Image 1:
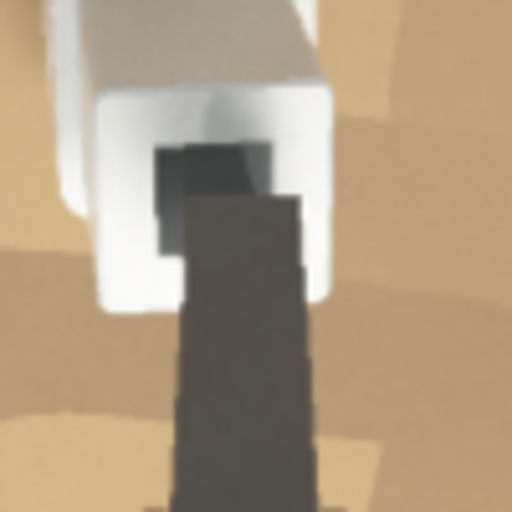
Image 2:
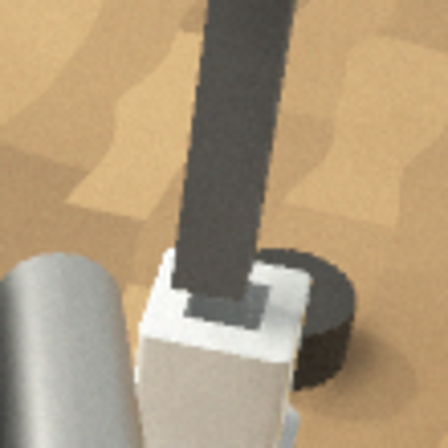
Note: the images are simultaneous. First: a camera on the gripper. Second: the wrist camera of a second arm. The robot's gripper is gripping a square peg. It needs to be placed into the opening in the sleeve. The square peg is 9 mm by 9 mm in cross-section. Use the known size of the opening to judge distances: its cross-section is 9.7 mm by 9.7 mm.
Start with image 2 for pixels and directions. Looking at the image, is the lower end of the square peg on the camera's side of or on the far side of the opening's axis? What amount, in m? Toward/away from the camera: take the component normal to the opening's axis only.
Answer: 0.0016 m to the camera's side
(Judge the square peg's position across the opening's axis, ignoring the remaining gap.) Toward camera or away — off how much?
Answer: 1.6 mm toward the camera.
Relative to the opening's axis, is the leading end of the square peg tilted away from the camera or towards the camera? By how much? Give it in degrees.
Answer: 7° towards
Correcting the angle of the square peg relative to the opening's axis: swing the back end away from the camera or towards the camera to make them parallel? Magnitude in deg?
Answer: 7° towards
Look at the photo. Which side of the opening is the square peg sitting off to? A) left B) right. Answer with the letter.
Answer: A
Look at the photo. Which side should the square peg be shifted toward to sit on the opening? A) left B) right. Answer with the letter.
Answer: B
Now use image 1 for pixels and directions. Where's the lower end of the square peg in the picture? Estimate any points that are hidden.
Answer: (244, 246)
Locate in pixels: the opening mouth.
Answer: (214, 200)
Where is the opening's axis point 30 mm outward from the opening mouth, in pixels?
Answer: (260, 369)
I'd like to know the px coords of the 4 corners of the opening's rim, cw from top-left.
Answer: (153, 146), (275, 140), (274, 253), (155, 259)
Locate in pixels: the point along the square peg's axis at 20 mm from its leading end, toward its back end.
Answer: (244, 361)
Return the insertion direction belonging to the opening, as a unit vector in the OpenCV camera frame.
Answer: [-0.10, -0.54, 0.84]
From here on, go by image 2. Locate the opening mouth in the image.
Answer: (227, 300)
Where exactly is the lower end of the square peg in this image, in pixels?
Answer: (211, 279)
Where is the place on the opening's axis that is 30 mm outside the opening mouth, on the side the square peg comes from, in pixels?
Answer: (257, 100)
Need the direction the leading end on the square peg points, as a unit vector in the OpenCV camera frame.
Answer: [-0.03, 0.83, 0.55]
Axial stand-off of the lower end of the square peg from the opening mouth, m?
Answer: 0.0044 m
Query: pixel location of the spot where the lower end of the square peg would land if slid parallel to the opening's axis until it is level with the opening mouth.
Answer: (208, 306)
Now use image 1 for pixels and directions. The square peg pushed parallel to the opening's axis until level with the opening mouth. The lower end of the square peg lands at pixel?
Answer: (237, 224)
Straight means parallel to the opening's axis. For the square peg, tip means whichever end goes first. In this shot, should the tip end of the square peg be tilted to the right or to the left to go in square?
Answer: It should be tilted to the left.
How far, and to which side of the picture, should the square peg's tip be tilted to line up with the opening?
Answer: 6° to the left
